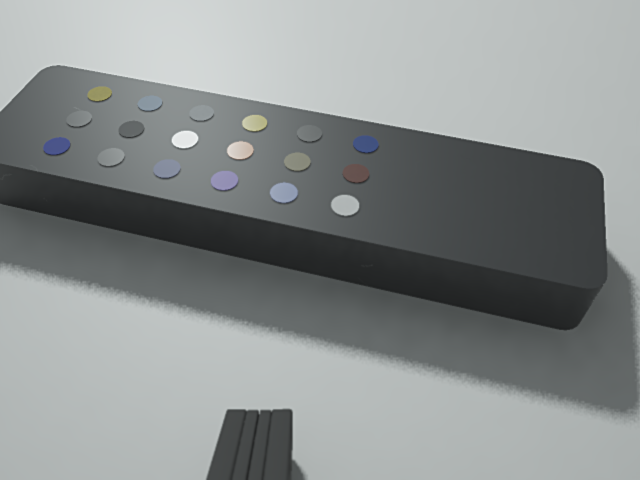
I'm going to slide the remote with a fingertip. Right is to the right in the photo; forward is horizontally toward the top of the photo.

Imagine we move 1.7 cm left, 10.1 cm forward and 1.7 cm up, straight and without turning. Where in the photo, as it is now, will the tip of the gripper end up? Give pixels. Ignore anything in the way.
(218, 75)

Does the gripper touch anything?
Yes

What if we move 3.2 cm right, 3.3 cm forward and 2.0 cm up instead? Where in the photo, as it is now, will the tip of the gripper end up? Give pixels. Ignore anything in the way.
(407, 250)
